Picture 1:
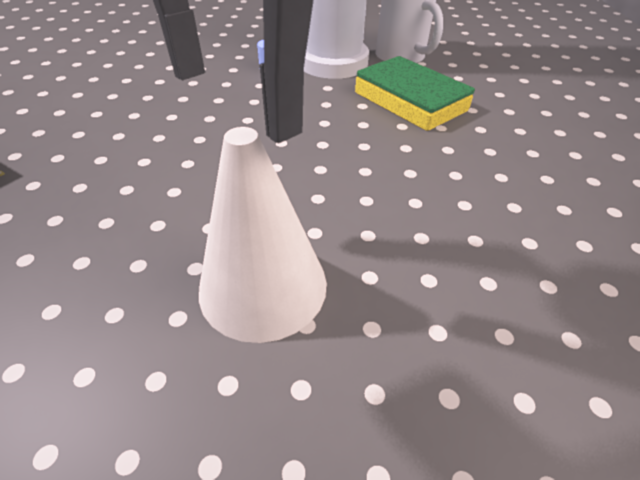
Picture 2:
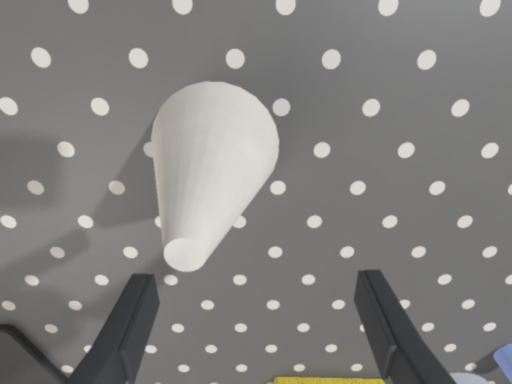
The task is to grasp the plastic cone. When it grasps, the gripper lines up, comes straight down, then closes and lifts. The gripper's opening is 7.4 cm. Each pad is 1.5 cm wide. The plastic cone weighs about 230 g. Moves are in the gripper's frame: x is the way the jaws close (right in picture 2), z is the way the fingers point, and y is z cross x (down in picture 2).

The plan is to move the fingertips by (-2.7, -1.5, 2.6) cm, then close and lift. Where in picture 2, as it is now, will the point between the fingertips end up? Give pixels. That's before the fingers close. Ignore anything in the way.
(192, 217)

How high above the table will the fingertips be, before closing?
9.0 cm

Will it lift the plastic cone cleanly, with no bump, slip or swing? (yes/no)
yes
